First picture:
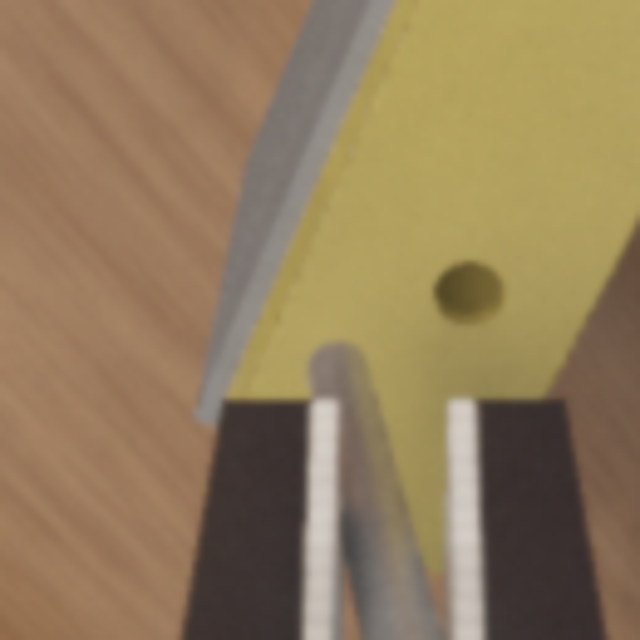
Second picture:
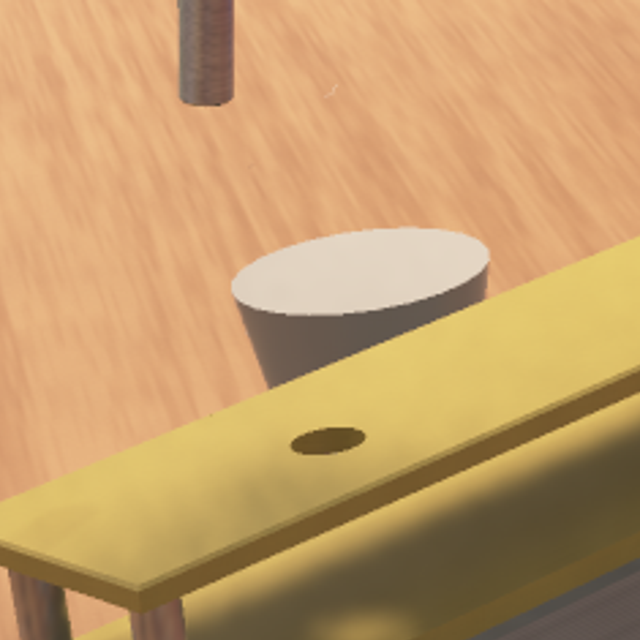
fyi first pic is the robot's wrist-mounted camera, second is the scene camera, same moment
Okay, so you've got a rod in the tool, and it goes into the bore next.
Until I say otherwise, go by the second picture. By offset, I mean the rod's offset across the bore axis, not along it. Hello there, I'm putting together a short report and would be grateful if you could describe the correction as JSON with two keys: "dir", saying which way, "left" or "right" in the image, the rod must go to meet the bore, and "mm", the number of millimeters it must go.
{"dir": "right", "mm": 6.9}

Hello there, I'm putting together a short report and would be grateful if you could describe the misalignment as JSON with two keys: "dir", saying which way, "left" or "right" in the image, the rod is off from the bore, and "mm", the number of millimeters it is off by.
{"dir": "left", "mm": 6.9}

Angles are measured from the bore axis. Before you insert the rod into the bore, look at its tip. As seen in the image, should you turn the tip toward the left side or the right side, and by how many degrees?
The right side, 8 degrees

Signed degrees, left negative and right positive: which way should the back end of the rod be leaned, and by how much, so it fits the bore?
-8°

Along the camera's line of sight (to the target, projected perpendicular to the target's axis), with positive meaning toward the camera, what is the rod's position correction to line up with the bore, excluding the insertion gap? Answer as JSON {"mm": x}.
{"mm": 13.3}
